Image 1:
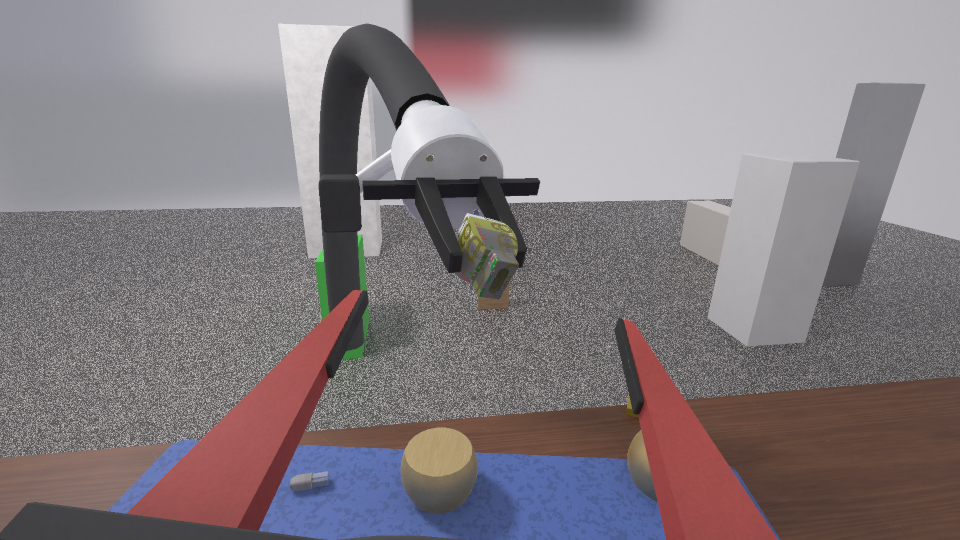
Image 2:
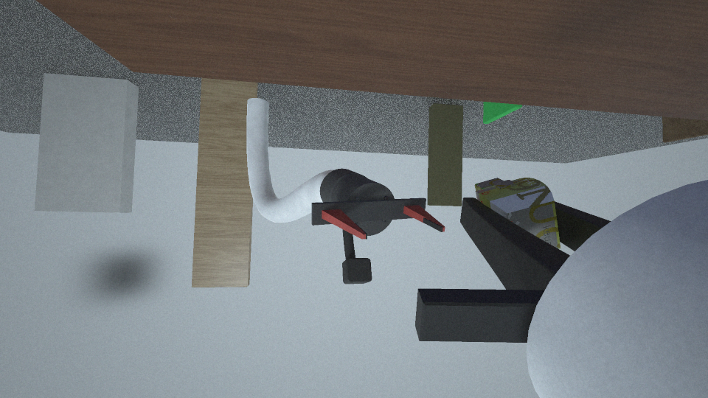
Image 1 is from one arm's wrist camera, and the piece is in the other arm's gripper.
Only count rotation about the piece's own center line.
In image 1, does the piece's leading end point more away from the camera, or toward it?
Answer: toward
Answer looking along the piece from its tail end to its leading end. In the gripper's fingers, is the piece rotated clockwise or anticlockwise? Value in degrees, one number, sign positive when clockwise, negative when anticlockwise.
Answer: -18.1
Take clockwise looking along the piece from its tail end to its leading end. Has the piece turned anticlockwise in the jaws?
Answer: yes
